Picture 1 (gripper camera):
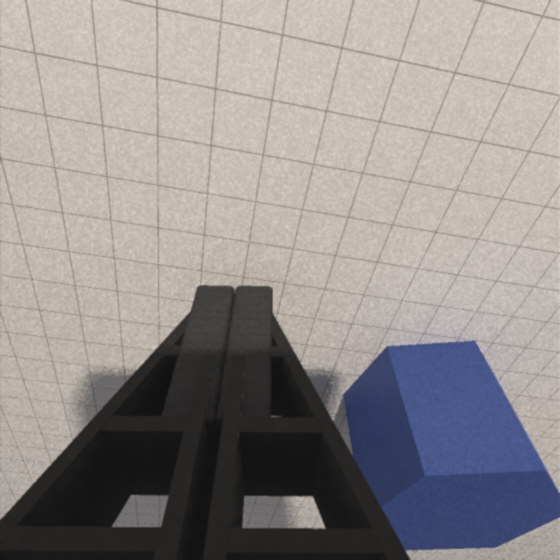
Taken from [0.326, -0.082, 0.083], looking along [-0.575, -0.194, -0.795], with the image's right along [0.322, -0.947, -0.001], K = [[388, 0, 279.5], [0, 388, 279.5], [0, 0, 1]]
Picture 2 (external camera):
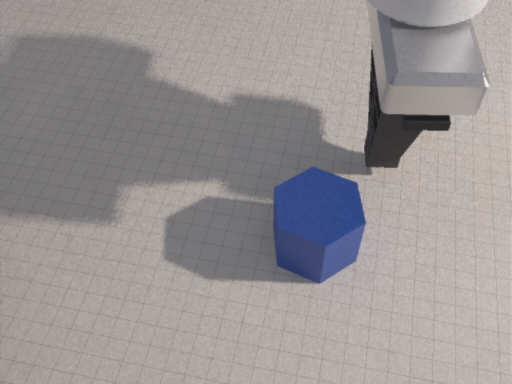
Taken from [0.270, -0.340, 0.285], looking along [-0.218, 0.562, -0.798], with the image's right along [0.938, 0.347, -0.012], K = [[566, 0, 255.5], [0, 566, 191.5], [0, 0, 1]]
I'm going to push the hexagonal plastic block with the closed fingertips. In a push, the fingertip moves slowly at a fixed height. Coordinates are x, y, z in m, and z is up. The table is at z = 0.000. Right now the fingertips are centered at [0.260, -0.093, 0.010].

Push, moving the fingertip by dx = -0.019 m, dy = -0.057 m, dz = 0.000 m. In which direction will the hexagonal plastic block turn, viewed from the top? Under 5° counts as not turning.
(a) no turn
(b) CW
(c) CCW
a

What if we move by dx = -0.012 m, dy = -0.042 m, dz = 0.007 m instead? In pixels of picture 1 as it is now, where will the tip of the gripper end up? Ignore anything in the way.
[371, 397]

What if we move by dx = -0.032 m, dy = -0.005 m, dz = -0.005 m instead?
[226, 378]

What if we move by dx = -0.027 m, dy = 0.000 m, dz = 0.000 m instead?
[212, 381]

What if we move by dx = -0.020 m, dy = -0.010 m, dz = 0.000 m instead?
[253, 373]
